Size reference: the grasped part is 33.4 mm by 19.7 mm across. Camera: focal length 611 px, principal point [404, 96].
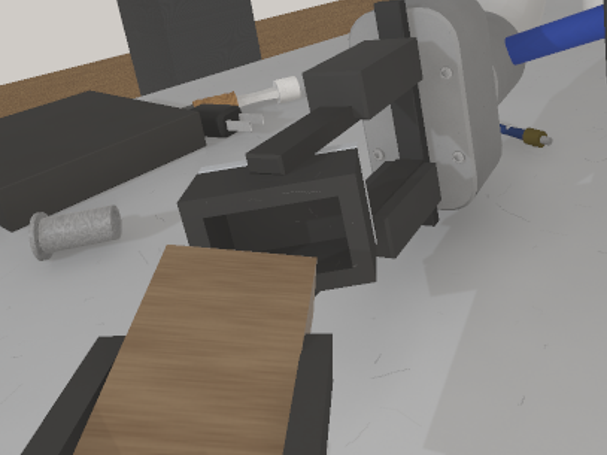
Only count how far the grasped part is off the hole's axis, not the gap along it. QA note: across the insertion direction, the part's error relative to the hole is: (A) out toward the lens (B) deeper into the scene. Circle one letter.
B
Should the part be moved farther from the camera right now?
No
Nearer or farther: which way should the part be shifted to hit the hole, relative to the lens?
Nearer
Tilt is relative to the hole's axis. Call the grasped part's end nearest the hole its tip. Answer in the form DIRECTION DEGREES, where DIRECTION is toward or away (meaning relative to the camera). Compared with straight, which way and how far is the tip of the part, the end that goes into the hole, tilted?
toward 17
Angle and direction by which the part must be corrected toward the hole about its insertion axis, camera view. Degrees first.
15° counterclockwise
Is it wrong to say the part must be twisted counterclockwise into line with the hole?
No
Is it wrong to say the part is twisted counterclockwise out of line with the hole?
Yes
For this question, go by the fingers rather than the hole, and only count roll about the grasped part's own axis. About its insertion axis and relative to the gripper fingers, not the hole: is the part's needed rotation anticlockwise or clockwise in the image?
anticlockwise
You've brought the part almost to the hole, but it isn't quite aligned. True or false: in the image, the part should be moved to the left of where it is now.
False
